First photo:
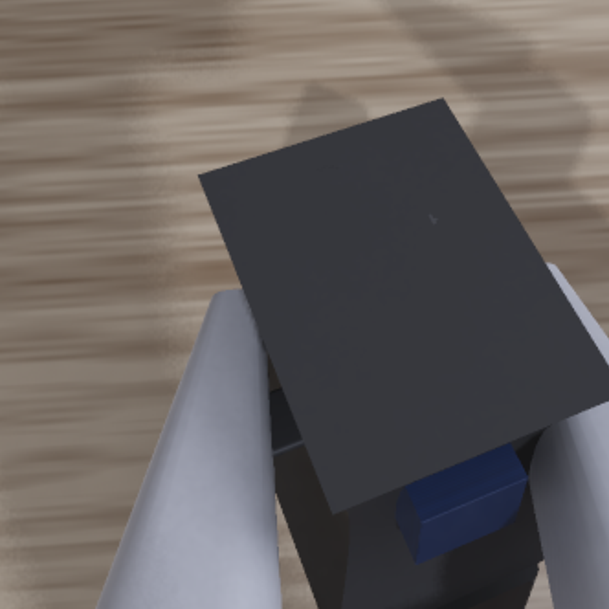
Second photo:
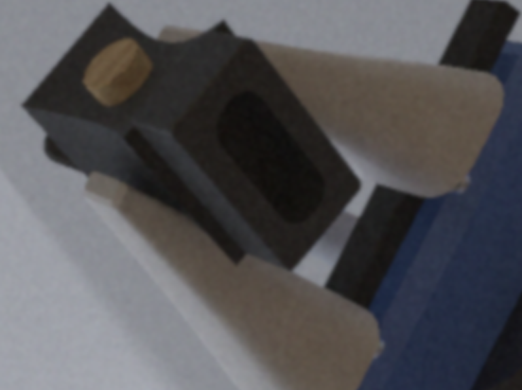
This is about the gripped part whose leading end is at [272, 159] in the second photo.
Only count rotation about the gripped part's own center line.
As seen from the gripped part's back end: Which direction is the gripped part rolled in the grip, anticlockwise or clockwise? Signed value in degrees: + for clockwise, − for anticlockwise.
-17

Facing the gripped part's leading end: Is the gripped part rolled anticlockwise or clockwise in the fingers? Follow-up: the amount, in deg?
17 degrees clockwise
